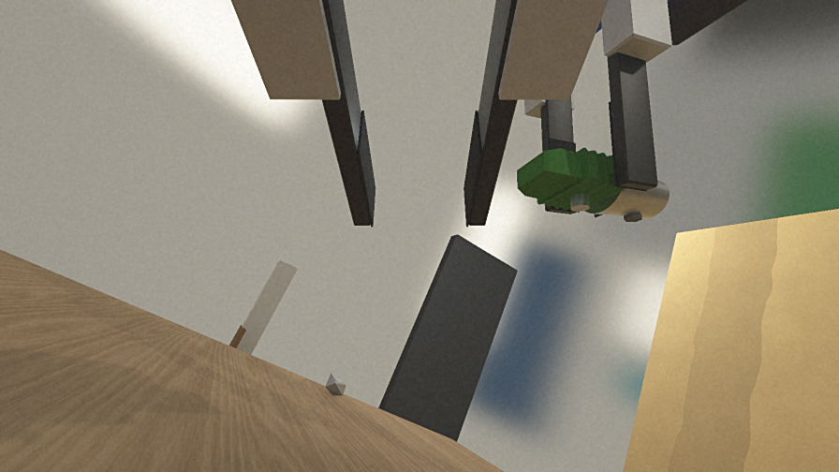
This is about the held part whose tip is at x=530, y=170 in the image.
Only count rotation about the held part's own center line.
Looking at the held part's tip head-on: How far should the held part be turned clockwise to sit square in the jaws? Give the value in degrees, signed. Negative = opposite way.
5.6
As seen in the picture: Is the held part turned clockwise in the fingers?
No
